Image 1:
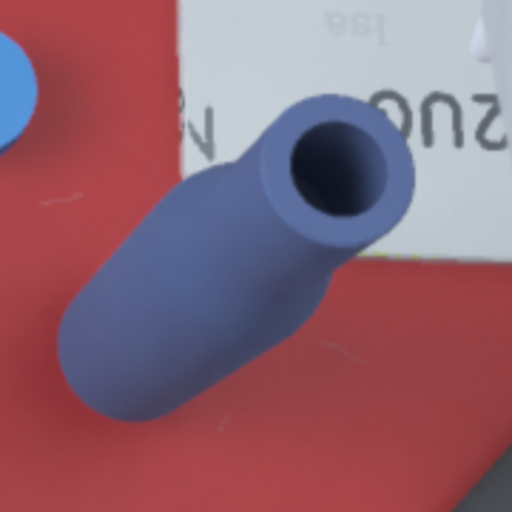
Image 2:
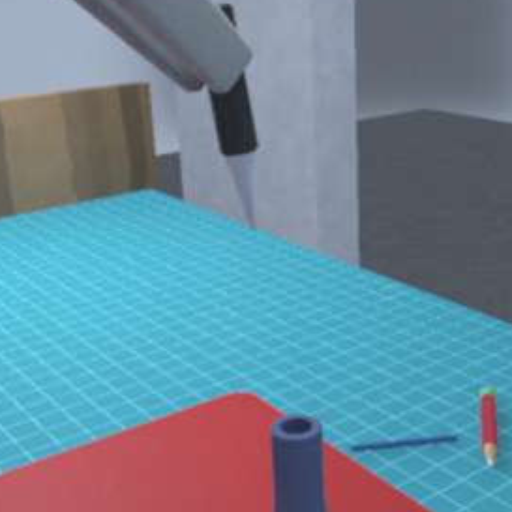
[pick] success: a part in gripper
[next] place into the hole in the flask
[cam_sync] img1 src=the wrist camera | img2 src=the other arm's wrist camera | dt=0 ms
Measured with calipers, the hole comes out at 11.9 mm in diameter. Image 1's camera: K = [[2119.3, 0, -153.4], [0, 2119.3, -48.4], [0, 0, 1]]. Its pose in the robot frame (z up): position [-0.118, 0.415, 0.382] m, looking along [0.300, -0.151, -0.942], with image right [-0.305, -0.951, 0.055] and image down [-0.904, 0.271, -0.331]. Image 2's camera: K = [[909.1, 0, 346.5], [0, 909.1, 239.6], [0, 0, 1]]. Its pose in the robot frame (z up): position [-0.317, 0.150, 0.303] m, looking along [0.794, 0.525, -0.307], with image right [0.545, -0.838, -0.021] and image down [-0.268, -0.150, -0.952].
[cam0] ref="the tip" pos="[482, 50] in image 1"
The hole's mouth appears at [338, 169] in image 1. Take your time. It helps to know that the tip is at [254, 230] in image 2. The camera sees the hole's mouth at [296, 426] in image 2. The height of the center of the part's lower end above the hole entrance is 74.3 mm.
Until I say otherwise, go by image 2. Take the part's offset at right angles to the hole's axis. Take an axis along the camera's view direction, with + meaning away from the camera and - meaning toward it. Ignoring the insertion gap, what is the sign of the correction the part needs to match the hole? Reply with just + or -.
-
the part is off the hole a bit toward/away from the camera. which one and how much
away, 3.0 mm
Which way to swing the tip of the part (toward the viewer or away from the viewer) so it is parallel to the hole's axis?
Away
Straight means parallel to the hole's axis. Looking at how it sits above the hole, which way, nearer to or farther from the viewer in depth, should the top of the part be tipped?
Toward the viewer
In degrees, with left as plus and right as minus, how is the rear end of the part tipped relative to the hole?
+7°
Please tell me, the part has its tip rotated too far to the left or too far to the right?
Too far to the right.
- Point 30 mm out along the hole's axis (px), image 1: [415, 103]
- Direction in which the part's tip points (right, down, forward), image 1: [0.04, 0.24, 0.97]
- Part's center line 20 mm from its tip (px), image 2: [244, 173]
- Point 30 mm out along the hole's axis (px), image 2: [292, 350]
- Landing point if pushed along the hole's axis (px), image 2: [265, 424]
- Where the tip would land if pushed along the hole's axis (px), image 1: [271, 230]
